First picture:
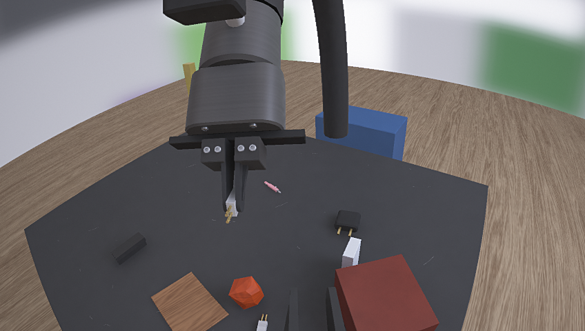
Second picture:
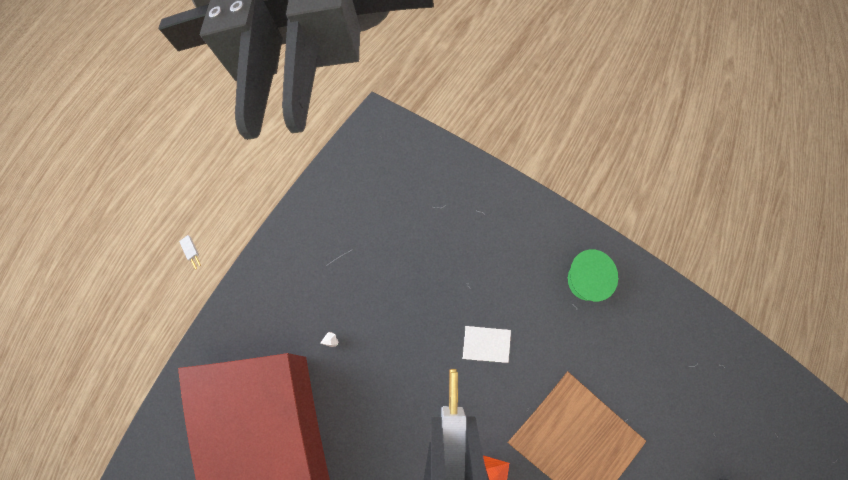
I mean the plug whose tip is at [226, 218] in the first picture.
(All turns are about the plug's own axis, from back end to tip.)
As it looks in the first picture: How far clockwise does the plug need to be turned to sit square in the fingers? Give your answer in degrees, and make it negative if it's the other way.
-1
